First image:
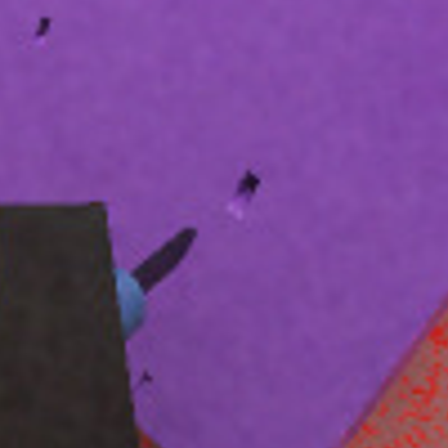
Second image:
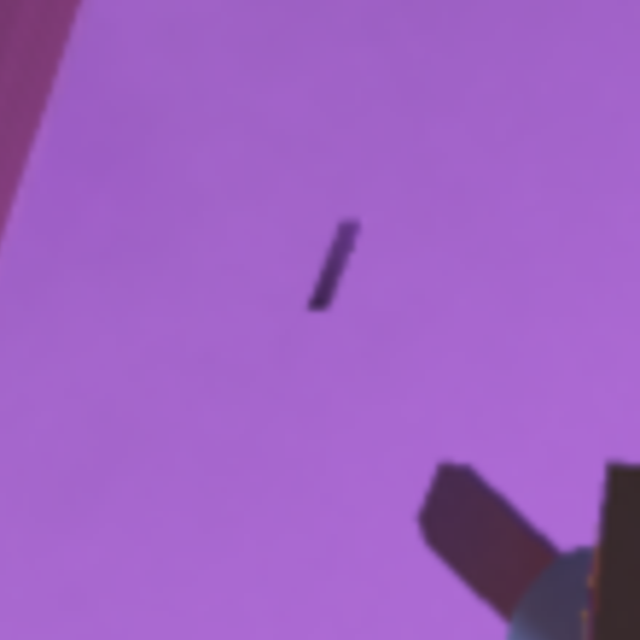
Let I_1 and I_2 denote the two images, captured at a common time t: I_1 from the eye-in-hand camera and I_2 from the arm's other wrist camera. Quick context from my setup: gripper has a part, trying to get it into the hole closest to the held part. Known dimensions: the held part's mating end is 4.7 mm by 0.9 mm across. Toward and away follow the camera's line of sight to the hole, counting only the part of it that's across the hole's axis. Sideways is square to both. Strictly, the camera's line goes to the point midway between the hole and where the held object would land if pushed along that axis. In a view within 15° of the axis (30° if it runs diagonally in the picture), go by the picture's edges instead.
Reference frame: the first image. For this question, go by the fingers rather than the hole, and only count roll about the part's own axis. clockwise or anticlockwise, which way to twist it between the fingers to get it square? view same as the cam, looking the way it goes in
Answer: anticlockwise
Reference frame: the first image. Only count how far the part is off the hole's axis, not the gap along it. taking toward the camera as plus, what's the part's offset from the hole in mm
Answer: +5 mm
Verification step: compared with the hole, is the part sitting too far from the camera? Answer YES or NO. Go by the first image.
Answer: NO
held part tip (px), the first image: (188, 241)
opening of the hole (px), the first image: (243, 193)
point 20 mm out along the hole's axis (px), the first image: (117, 295)
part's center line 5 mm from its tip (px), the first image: (155, 269)
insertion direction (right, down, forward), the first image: [0.62, -0.45, 0.64]
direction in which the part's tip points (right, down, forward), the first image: [0.62, -0.45, 0.64]
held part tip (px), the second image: (432, 490)
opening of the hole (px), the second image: (335, 265)
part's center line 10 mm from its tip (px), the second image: (551, 605)
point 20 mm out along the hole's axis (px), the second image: (562, 472)
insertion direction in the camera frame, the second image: [-0.64, -0.49, 0.59]
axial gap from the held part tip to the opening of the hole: 14 mm
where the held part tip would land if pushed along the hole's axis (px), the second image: (281, 344)
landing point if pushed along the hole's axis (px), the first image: (275, 171)
